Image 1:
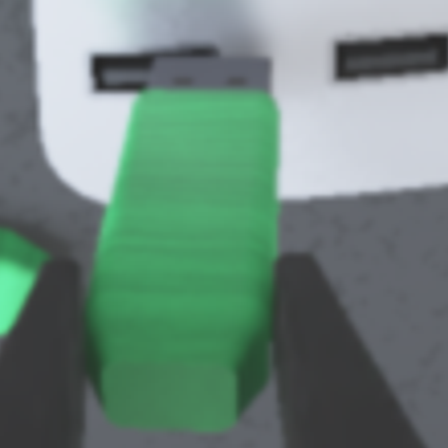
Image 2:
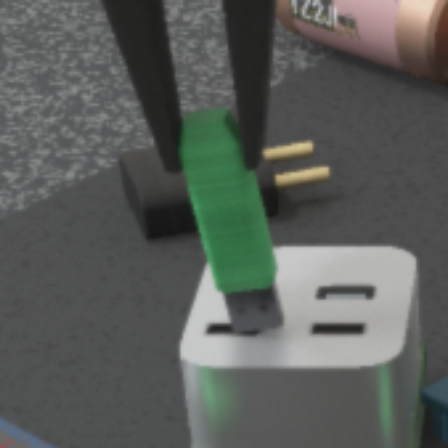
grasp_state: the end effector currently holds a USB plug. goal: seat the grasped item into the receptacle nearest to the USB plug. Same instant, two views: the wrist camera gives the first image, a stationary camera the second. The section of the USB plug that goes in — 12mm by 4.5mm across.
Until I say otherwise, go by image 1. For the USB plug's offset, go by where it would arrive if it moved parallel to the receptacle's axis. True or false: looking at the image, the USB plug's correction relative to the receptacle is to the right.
False

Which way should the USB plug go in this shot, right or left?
It should go left.

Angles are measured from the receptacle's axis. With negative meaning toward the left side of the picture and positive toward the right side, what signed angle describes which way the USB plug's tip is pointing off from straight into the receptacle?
+8°
